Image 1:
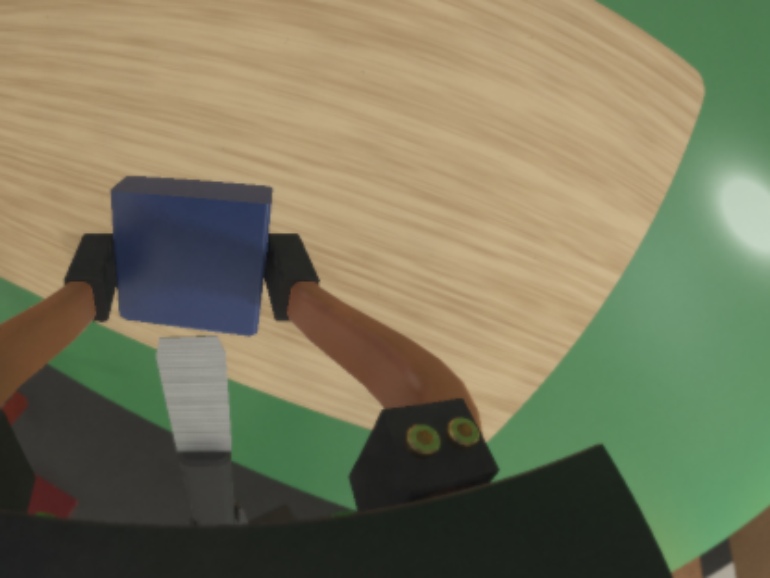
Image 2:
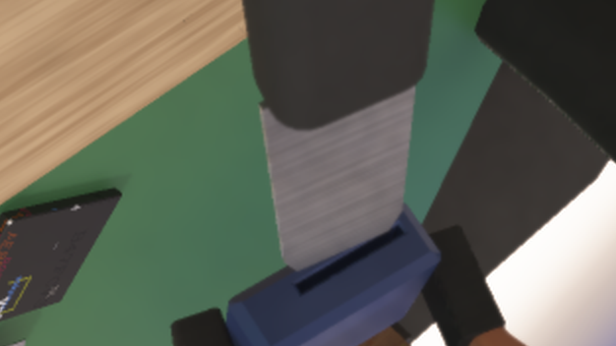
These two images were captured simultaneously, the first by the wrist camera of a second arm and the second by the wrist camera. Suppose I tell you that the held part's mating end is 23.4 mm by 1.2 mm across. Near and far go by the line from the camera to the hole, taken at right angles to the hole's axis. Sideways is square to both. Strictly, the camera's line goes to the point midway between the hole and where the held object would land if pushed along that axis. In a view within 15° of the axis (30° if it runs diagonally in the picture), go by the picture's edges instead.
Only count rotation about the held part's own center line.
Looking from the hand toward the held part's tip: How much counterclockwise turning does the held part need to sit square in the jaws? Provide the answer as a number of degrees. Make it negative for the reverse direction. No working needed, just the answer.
-25

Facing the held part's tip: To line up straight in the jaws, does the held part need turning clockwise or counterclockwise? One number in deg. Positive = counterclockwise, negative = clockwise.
25
